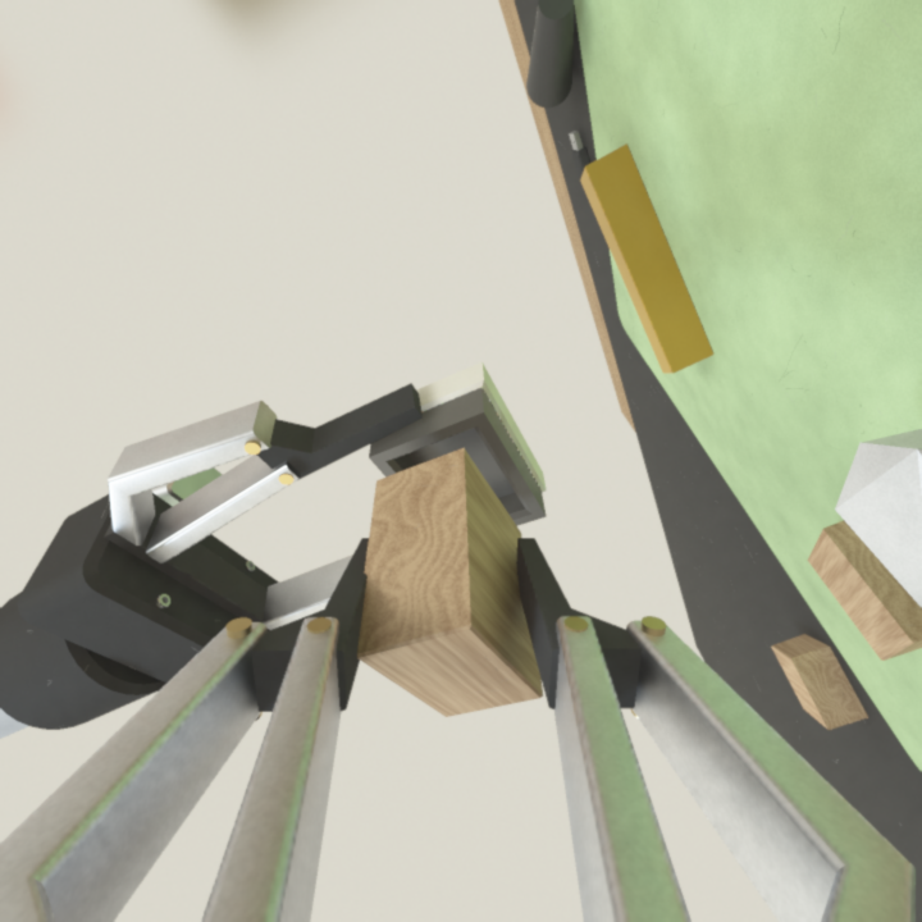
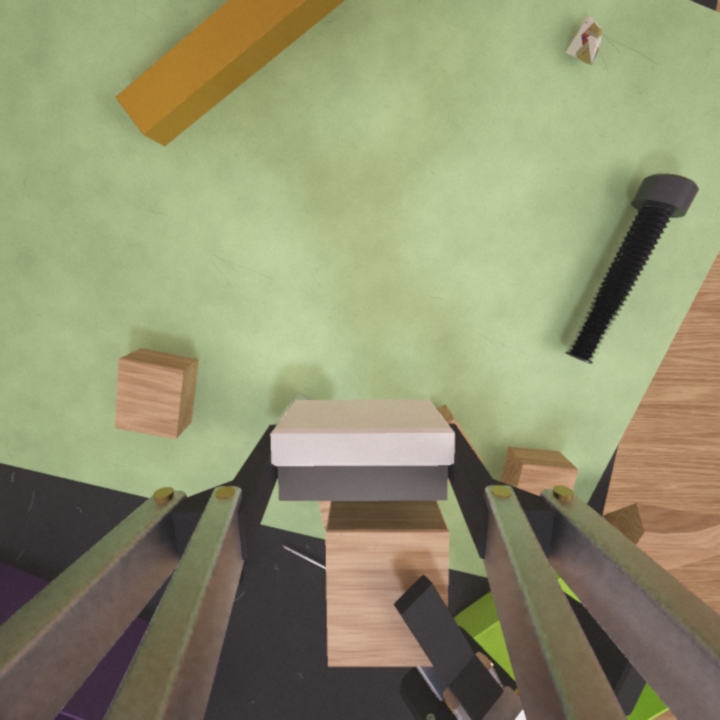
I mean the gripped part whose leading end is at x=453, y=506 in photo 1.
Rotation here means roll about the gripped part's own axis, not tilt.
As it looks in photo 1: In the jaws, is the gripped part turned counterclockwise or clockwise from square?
counterclockwise
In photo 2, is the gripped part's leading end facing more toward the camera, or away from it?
toward
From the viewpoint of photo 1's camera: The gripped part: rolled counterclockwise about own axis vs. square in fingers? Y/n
yes
